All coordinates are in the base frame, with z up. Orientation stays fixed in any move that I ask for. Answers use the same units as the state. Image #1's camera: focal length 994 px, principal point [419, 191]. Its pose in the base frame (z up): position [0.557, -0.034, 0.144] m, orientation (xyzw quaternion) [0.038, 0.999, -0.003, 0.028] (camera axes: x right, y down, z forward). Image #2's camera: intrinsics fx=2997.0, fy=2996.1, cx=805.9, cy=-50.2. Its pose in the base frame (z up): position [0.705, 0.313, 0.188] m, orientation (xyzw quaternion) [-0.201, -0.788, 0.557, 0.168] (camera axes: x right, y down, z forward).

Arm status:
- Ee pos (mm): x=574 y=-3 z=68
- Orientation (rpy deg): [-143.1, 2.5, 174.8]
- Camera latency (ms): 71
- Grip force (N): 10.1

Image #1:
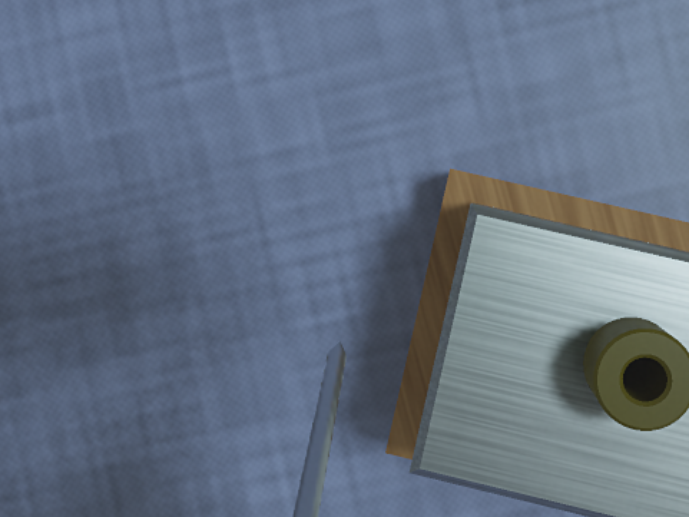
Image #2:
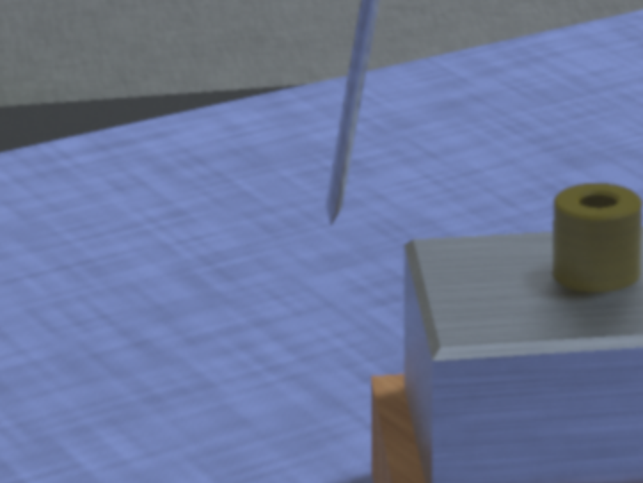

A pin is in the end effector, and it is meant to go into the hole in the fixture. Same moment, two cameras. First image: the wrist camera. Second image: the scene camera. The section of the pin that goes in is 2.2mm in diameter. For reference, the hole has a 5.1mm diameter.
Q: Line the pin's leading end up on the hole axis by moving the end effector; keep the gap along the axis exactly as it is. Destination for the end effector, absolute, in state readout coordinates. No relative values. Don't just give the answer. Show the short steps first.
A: Now at x=574 y=-3 z=68
Move by x=-35 y=7 z=0
x: 574 - 35 = 539
y: -3 + 7 = 4
z: 68 + 0 = 68
Final answer: x=539 y=4 z=68
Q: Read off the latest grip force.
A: 10.1 N
